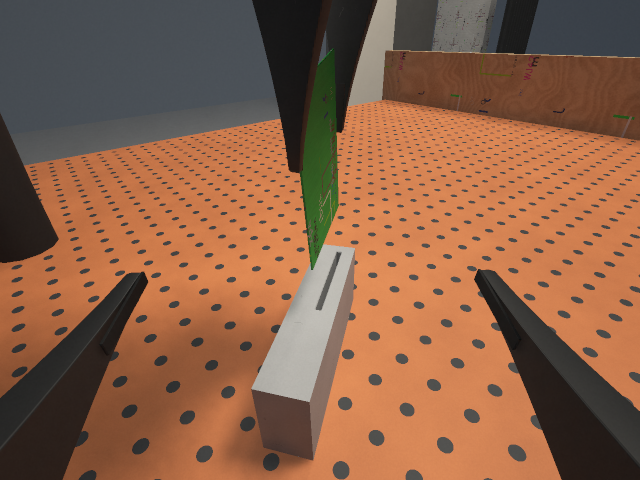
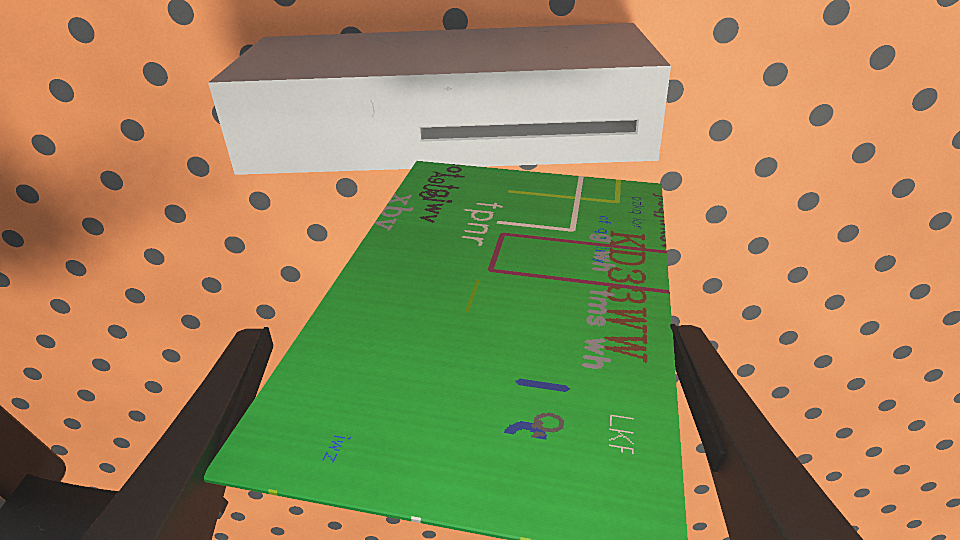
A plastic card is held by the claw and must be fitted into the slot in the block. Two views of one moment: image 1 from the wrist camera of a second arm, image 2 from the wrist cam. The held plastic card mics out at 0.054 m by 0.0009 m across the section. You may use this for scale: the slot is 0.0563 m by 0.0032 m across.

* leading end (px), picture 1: (326, 234)
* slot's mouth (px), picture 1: (329, 277)
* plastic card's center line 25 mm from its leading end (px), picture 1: (323, 198)
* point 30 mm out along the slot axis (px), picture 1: (329, 234)
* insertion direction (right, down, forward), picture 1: [0.02, 0.85, 0.53]
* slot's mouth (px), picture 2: (528, 130)
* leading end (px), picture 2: (535, 173)
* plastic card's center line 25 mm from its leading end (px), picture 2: (517, 231)
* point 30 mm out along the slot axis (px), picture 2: (535, 181)
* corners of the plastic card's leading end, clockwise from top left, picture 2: (422, 160), (655, 182), (654, 186), (423, 164)
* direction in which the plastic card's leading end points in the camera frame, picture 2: [0.20, -0.57, 0.80]
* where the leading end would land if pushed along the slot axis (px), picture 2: (527, 124)
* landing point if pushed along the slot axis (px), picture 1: (326, 277)
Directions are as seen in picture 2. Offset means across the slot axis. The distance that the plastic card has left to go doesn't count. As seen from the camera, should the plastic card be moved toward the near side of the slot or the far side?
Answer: far
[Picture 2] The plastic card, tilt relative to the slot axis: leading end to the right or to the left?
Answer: right
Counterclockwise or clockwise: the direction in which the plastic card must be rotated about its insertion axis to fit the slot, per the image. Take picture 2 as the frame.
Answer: counterclockwise
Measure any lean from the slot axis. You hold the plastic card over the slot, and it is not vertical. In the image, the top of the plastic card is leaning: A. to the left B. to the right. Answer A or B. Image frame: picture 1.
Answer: A
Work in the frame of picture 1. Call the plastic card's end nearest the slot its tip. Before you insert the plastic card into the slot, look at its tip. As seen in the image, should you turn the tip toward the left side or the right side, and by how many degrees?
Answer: The left side, 2 degrees
